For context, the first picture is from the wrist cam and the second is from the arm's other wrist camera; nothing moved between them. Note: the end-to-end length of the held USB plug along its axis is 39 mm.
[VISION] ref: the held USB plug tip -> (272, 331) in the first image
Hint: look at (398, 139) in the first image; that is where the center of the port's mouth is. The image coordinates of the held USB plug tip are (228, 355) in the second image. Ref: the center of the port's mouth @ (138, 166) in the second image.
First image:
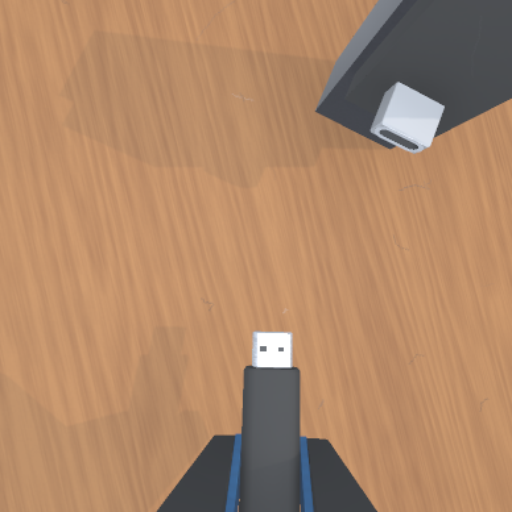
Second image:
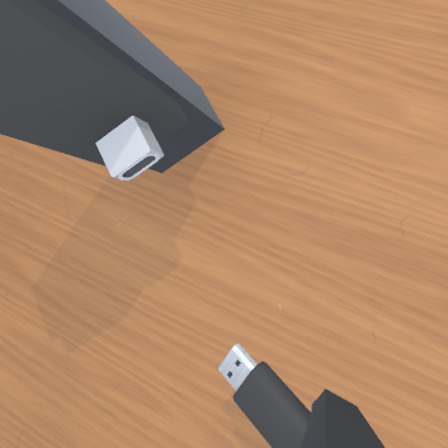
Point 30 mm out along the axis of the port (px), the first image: (345, 278)
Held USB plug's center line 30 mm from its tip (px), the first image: (269, 495)
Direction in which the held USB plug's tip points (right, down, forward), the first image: [0.03, -0.97, 0.22]
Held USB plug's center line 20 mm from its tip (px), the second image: (289, 427)
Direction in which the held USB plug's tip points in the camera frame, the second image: [-0.71, -0.60, 0.37]
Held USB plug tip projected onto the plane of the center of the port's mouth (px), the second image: (146, 190)
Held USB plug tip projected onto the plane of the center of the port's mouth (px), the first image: (349, 141)

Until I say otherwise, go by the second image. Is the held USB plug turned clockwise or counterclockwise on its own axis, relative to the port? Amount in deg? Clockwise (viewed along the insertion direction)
Counterclockwise, 13°

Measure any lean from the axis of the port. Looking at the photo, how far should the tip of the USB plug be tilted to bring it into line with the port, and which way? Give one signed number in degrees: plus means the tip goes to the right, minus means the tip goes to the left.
13°

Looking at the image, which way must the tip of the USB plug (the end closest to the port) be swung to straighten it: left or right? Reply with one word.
right

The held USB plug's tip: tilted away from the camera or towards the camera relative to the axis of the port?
Away

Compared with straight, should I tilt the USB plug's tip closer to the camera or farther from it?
Closer to the camera.

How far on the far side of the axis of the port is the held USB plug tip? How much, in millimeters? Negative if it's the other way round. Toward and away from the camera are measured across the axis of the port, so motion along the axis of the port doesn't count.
12.0

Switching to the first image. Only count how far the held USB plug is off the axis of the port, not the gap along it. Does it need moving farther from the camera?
No.

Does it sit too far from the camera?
Yes.
